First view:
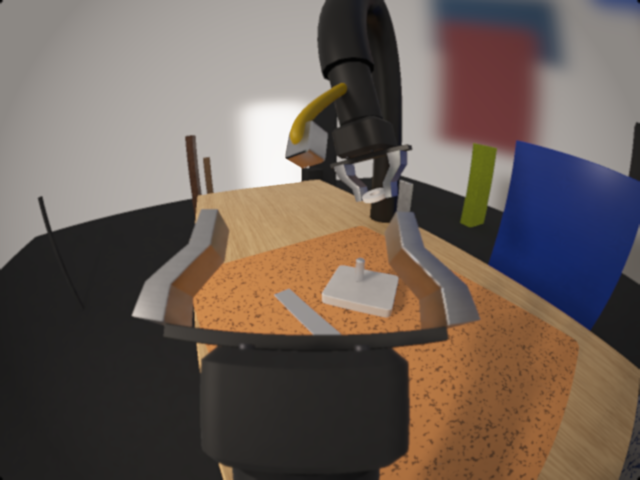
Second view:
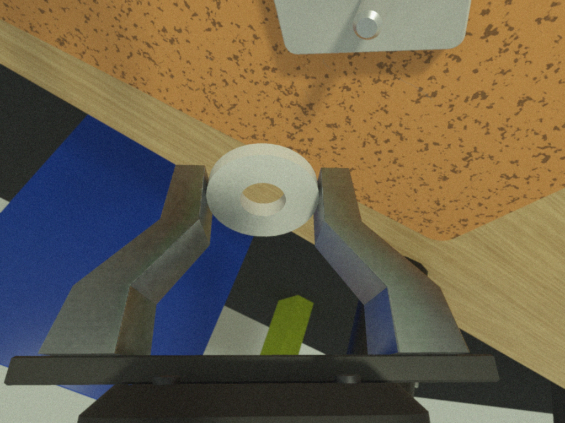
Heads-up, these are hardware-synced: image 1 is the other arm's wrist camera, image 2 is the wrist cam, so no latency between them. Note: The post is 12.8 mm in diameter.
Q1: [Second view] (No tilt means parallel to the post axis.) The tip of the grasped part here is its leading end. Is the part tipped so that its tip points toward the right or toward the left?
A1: Its tip points toward the left.
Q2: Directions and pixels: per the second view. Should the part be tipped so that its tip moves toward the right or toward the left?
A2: Its tip should move toward the right.
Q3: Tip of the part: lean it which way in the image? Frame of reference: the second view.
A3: Right
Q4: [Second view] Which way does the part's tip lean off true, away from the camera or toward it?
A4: Away
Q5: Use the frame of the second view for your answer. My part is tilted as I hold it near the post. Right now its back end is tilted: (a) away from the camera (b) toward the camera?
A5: b
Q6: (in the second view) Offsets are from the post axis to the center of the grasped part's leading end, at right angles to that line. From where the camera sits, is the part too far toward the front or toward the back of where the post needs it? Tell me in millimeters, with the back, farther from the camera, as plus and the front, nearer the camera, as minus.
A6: +4.4 mm
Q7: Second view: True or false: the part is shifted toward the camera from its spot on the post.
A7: False
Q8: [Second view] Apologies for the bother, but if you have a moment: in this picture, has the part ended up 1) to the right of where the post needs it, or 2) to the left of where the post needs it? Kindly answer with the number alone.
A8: 2
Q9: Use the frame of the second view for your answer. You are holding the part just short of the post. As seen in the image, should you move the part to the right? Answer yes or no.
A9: Yes
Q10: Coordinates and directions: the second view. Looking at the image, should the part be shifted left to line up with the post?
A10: No
